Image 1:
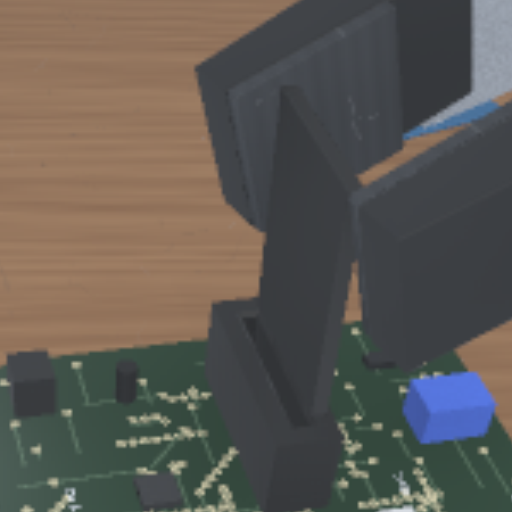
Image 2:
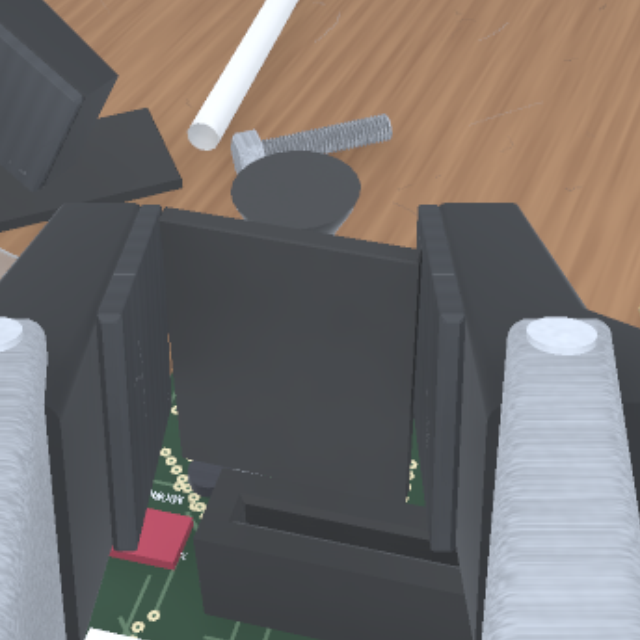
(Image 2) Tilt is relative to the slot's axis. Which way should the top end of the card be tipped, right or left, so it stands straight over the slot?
It should be tipped left.
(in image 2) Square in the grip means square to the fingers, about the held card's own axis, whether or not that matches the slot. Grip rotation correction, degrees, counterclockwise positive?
+15°
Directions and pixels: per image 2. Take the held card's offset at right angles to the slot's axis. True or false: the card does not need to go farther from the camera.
True
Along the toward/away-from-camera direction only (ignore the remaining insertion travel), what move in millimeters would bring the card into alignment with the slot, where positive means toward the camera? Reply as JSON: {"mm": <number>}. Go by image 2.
{"mm": 2.4}
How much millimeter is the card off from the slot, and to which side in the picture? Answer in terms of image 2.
5.6 mm to the left
